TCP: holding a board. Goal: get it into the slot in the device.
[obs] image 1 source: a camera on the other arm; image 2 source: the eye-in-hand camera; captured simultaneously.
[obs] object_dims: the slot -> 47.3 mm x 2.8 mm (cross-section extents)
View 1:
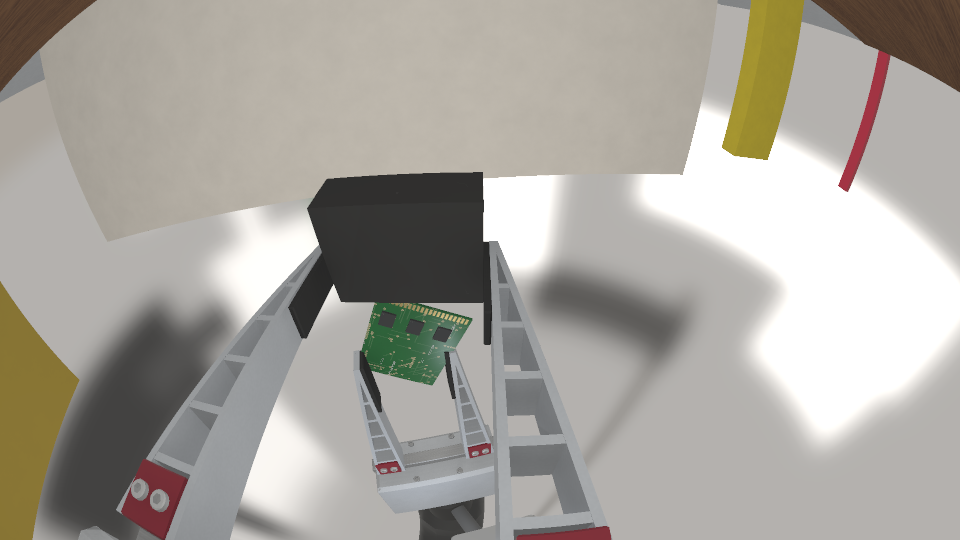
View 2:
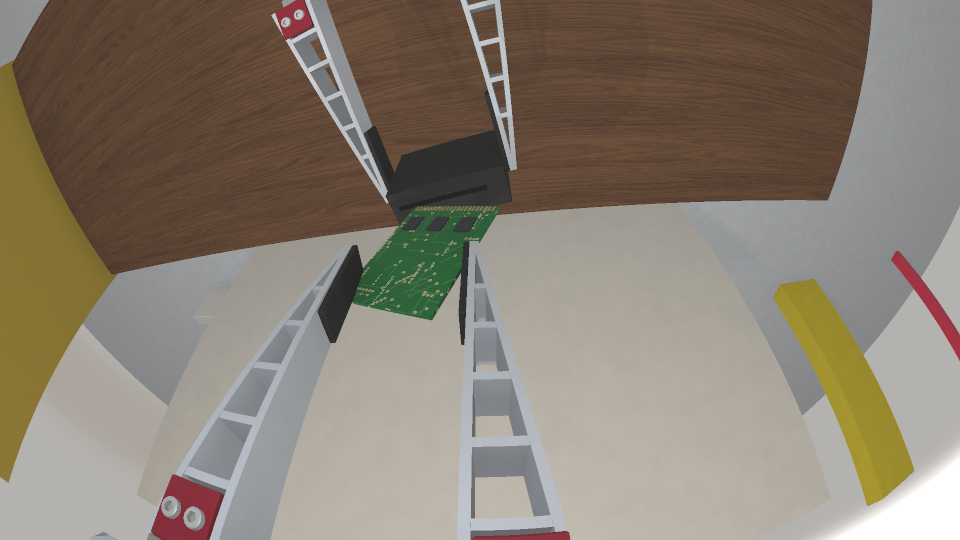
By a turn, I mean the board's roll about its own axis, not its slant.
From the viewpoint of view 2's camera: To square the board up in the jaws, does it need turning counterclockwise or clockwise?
Clockwise
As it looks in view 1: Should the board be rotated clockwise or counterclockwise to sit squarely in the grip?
Counterclockwise
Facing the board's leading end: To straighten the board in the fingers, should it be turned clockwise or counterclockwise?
Counterclockwise
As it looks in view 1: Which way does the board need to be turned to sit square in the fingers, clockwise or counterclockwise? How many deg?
15 deg counterclockwise
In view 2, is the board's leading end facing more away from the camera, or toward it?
Away
